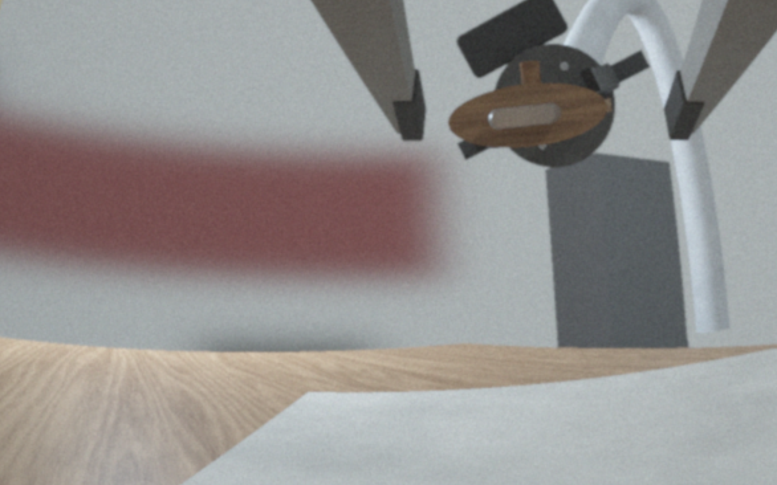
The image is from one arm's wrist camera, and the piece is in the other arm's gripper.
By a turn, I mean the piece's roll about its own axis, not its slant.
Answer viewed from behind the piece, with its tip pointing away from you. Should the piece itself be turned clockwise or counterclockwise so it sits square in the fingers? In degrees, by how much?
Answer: Clockwise, 20°
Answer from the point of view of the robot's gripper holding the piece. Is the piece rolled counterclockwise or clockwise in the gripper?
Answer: Counterclockwise
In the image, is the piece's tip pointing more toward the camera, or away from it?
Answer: Toward
